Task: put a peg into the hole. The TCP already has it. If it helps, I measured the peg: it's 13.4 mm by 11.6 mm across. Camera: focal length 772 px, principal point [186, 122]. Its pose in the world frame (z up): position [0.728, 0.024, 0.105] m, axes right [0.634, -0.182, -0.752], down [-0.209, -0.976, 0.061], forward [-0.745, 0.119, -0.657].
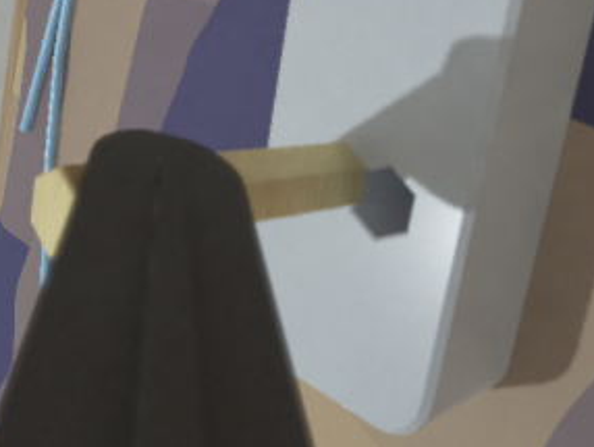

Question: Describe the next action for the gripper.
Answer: Move the peg 0.0063 m toward the bottom of the picture and 0.0076 m to the near side. Then guide it straight in.

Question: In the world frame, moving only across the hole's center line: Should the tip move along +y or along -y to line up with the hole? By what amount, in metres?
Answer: -y, 0.0062 m

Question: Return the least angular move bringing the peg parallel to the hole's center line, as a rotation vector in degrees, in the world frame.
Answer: [1, 0, 0]

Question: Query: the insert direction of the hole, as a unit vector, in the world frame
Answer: [0.00, 0.00, -1.00]
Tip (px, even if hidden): [339, 175]
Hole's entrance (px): [381, 202]
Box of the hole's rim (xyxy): [352, 167, 412, 238]
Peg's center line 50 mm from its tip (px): [126, 203]
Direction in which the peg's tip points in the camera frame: [0.75, -0.04, 0.66]

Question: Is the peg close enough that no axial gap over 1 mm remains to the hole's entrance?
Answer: Yes
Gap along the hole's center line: 0.0003 m
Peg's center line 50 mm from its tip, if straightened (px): [126, 212]
